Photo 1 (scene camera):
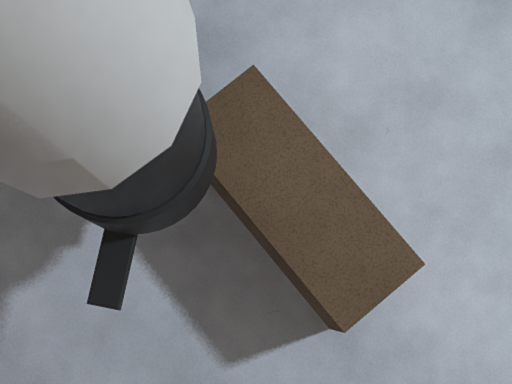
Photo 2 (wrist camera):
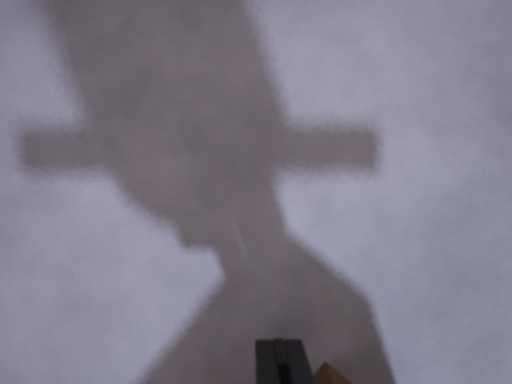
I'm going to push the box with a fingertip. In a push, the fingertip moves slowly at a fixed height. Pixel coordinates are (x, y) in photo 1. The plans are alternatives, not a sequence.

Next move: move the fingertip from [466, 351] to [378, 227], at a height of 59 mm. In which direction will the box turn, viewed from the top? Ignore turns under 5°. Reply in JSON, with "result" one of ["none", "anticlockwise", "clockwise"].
{"result": "anticlockwise"}

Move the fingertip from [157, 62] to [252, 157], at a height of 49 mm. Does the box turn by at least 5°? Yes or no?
No

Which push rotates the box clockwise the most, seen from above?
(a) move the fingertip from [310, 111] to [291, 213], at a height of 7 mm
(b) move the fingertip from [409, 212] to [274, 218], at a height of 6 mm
(b)

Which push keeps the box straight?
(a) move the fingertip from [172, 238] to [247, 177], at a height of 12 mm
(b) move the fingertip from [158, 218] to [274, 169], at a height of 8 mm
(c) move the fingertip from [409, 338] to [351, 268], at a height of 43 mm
(c)
